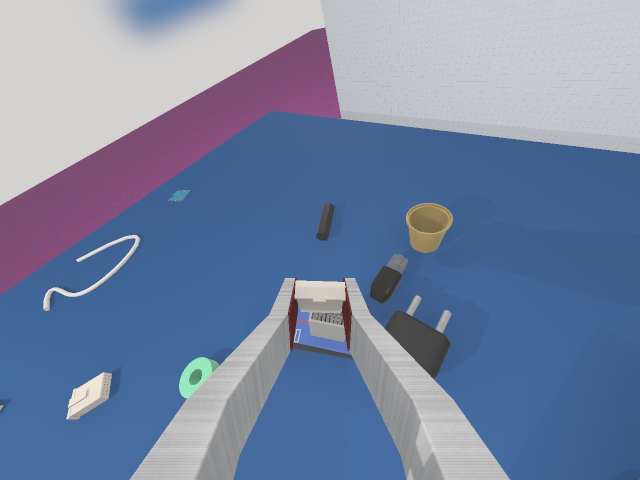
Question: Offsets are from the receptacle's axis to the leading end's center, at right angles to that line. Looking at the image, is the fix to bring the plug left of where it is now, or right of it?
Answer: The fix is to bring it right.

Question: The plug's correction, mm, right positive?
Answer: 5.3 mm

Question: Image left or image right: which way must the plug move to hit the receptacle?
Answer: Image right

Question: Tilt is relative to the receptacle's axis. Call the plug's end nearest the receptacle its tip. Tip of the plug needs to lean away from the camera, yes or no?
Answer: No

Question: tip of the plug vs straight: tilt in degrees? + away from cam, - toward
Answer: +5°

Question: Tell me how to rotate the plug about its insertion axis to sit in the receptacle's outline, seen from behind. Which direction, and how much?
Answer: Clockwise, 9 degrees

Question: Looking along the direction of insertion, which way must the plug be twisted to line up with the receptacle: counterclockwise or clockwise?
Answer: clockwise
